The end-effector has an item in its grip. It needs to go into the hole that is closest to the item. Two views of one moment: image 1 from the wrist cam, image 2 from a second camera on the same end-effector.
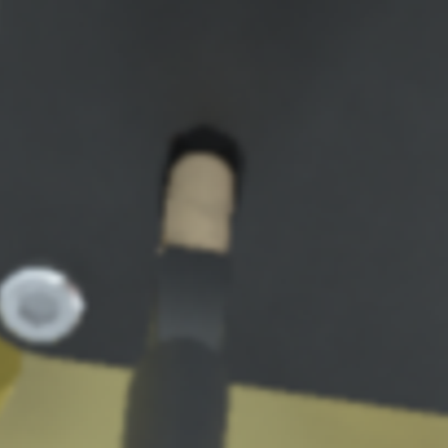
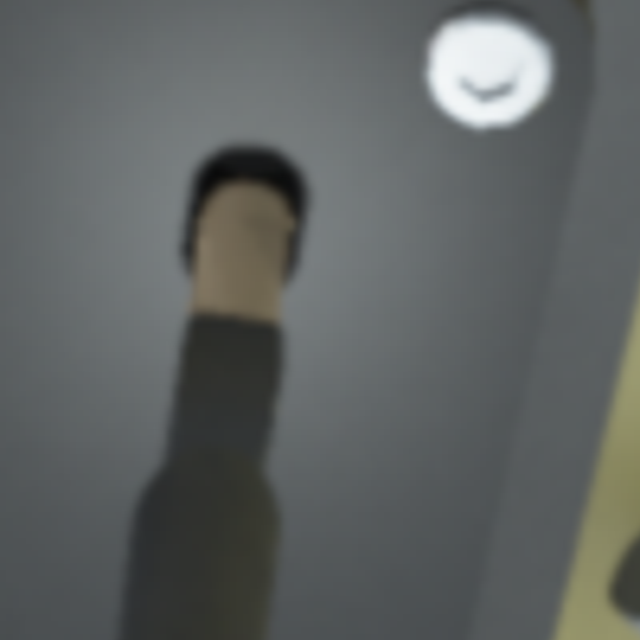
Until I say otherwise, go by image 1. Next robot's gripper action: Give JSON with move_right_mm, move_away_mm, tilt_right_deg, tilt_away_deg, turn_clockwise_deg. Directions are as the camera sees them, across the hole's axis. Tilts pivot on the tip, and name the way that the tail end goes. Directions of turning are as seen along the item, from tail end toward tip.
{"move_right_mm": 0.0, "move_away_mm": 0.0, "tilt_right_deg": 0, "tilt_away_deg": 0, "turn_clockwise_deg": 0}
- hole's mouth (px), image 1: x=200, y=183
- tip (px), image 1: x=198, y=199
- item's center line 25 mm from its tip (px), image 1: x=177, y=399
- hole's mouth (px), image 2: x=244, y=224
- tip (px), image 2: x=242, y=247
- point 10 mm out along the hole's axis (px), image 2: x=232, y=327
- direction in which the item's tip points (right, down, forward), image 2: [0.01, -0.53, 0.85]
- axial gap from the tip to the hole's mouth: 2.4 mm
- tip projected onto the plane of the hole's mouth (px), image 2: x=245, y=223
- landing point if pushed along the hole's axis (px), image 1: x=200, y=183

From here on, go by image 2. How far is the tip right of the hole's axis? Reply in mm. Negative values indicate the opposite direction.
0.0
